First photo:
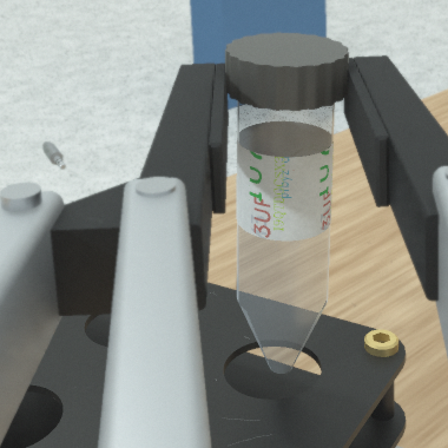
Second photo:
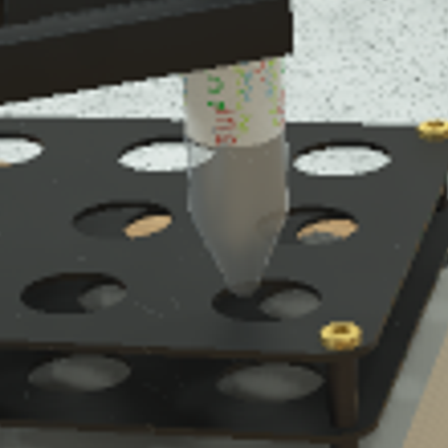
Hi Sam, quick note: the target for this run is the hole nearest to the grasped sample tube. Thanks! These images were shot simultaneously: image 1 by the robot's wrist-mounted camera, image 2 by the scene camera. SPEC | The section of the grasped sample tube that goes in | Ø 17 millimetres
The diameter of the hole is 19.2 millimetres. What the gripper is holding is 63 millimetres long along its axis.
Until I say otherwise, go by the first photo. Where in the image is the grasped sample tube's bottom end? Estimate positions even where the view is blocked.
[280, 366]
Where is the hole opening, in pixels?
[272, 368]
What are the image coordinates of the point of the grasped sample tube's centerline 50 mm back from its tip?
[285, 118]
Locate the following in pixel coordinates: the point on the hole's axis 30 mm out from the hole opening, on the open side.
[266, 226]
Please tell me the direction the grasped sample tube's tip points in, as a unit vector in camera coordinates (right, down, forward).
[0.00, 0.97, 0.26]
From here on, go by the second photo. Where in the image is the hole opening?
[266, 300]
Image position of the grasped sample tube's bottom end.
[243, 290]
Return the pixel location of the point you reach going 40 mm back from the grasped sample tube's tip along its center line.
[232, 77]
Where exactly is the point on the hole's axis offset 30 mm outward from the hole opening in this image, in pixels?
[258, 139]
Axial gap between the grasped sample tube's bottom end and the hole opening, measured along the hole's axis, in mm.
3 mm
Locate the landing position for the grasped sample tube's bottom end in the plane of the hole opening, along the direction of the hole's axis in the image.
[244, 307]
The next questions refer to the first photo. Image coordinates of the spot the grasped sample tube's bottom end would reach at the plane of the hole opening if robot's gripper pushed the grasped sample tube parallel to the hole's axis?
[281, 382]
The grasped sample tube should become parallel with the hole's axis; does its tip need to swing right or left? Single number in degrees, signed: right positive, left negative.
3
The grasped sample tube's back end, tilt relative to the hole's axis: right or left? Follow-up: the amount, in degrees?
right, 3°
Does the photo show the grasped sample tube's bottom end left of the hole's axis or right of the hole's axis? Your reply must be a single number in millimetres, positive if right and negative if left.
2
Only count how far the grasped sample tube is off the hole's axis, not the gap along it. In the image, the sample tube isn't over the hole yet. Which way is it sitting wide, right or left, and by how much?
Right, 2 mm
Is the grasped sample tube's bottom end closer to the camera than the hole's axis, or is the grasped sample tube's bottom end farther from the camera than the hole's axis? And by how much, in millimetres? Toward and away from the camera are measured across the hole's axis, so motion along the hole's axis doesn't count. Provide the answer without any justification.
closer, 5 mm
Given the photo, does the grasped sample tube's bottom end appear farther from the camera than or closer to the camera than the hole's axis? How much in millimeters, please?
closer, 5 mm
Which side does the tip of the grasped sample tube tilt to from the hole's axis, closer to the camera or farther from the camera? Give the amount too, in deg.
farther, 1°
